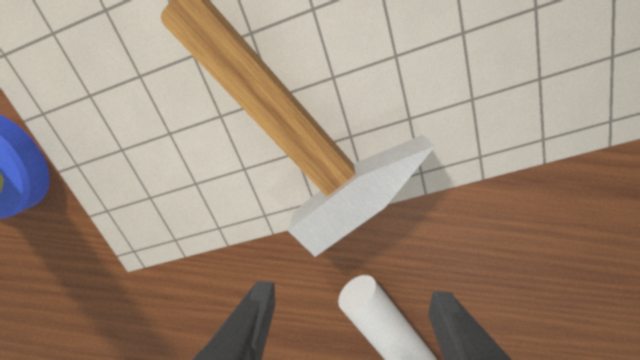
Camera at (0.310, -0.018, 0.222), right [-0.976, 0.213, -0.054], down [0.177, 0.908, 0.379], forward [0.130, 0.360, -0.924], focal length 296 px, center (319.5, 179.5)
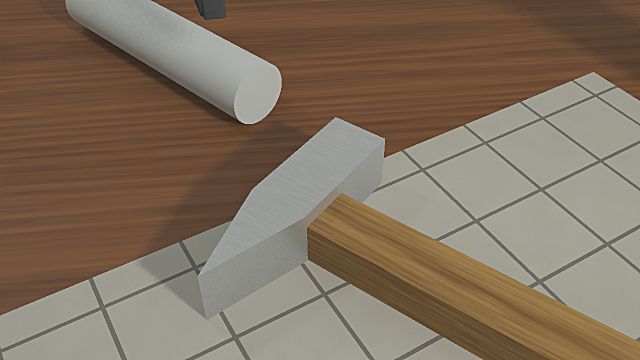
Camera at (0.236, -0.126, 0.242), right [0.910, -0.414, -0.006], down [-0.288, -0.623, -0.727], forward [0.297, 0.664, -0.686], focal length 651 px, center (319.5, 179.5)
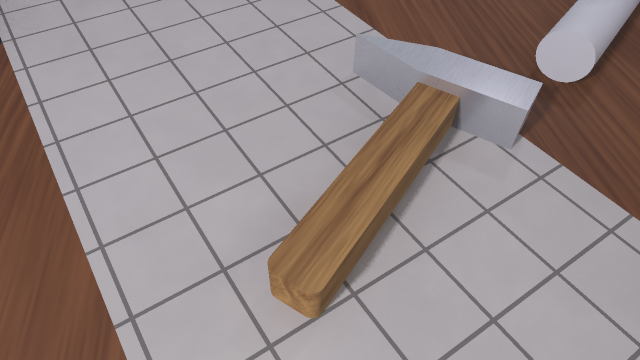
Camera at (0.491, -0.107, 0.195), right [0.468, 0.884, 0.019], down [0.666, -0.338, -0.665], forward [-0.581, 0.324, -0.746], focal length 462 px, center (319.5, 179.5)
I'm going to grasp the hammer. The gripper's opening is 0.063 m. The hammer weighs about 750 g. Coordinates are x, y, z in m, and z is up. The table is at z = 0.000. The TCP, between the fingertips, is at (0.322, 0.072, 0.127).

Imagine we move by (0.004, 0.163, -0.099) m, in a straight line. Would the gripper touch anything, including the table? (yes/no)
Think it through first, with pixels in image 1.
Path of the gripper's tip: (351, 298) to (373, 354)
Height above the table: 0.127 m to 0.029 m
After 0.175 m, a finger hits the rod at (408, 359).
Answer: yes

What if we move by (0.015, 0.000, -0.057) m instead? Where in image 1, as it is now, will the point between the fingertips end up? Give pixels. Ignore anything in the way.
(322, 229)

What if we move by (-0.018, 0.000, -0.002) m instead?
(394, 288)
